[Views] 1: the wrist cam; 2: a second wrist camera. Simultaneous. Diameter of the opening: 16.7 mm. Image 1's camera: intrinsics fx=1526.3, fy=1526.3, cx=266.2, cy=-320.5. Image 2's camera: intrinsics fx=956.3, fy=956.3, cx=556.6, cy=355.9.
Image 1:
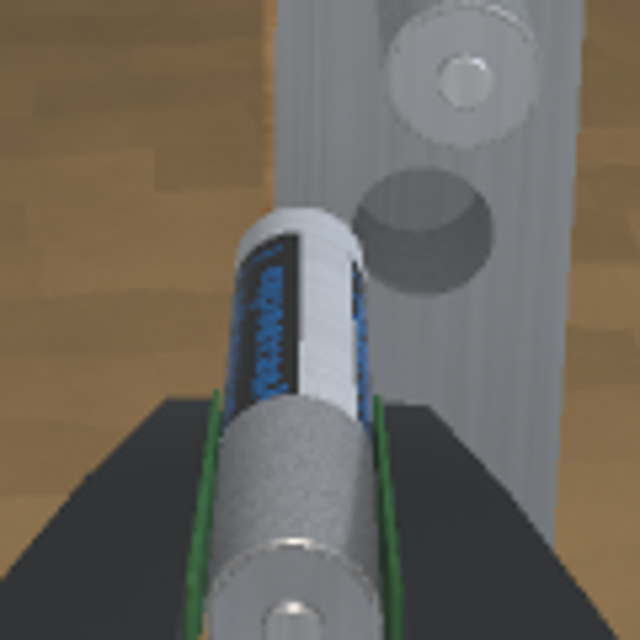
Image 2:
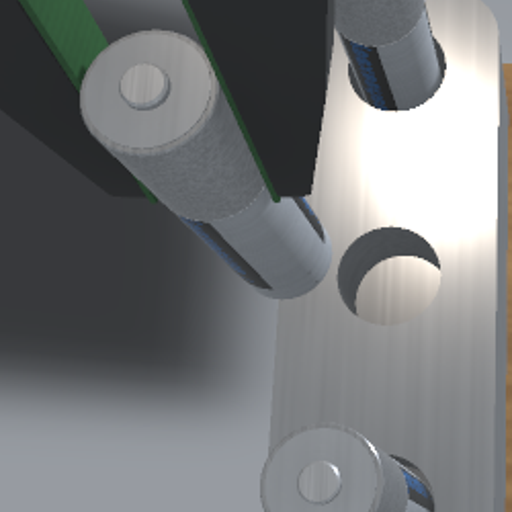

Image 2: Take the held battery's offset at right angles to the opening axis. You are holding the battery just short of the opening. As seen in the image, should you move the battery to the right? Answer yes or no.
Yes
